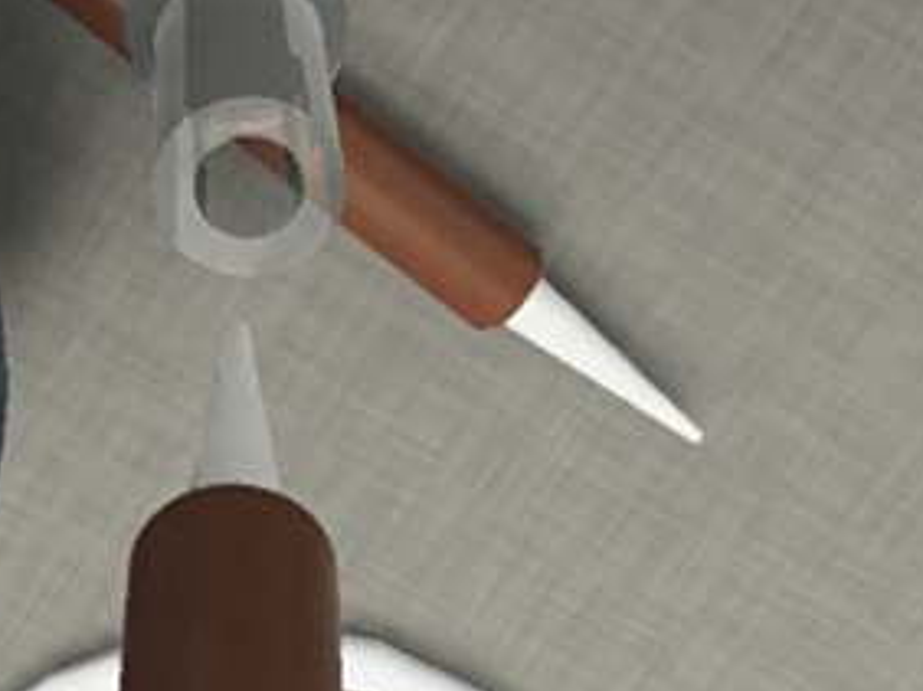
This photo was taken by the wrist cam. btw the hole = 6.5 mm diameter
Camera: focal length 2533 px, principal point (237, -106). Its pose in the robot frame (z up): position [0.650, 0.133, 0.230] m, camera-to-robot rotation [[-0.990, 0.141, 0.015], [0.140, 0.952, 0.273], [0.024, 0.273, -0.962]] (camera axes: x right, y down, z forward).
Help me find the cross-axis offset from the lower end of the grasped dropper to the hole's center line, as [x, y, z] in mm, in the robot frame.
[-1.8, -7.4, 0.0]

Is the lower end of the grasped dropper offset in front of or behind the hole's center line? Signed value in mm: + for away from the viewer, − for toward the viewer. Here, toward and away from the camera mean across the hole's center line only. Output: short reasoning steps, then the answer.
Tip at (237, 329), hole at (249, 187)
Gap along the axis ≈ 3.2 mm
Pushed straight in, it lands at (236, 306)
Its miss has a component of 117.6 px away from the viewer
Scale that way ≈ 15.72 px/mm
Offset = 117.6 / 15.72 = 7.5 mm
Answer: 7.5

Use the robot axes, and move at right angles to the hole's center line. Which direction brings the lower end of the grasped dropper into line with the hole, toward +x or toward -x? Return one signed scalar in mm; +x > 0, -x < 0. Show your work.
Move to the right ≈ 1.2 mm, along [-1.00, 0.08, 0.00]
Move away from the viewer ≈ -7.5 mm, along [0.08, 1.00, 0.00]
x: 1.2 × -1.0 + -7.5 × 0.08 = -1.8 mm
Answer: -1.8

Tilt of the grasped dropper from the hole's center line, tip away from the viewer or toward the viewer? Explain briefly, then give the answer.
If it were straight, the grasped dropper would be seen about 26° from end-on
It's seen about 28° from end-on
Its tail end leans 28 - 26 = 2° away from the viewer, so its tip points toward the viewer
Answer: Toward

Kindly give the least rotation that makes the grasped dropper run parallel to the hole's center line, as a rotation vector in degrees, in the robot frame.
[2, -2, 0]

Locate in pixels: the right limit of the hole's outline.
(304, 183)

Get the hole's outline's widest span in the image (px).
111 px

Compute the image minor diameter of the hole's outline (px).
103 px

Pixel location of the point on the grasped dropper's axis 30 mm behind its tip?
(231, 632)

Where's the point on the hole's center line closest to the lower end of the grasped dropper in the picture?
(250, 208)
